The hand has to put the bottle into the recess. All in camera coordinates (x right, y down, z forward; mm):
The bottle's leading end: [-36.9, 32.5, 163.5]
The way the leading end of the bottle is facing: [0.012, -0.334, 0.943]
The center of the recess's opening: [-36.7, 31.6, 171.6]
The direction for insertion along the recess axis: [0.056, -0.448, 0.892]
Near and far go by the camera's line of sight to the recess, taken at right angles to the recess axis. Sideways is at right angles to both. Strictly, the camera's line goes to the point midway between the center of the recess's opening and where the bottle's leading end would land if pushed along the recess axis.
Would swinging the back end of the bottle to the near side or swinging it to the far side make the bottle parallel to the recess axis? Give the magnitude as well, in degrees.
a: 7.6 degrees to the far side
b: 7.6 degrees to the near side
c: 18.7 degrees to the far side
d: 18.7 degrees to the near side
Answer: a

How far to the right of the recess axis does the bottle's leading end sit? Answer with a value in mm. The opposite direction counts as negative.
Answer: -0.9

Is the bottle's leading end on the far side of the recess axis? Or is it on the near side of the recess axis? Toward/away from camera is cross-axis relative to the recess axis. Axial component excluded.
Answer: near side
